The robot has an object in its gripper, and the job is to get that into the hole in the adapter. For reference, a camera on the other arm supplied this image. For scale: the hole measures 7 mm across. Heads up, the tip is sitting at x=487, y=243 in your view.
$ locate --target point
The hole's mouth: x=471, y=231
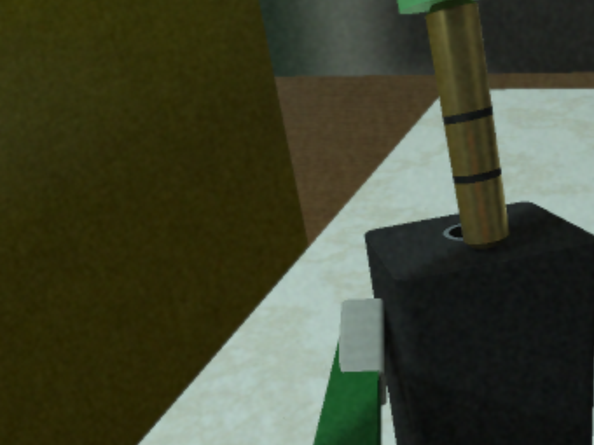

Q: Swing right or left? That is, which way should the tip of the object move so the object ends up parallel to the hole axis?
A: Left
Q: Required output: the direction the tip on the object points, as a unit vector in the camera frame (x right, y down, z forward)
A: [0.20, 0.90, 0.38]
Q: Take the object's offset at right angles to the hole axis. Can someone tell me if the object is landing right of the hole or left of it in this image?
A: It's landing right of it.
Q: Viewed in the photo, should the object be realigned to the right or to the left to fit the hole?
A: Left
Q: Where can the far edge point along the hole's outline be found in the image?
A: x=471, y=224
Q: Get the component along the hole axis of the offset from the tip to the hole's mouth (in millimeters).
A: 1.1
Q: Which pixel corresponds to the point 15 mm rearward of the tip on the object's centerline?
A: x=470, y=131
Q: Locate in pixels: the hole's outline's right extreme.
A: x=494, y=229
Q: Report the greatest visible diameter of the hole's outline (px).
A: 46
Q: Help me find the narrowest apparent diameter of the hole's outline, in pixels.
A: 14
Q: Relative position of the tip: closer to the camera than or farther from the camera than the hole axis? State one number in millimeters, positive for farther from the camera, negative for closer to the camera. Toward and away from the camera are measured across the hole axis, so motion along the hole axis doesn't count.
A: -9.6
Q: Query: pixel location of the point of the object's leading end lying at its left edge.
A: x=471, y=246
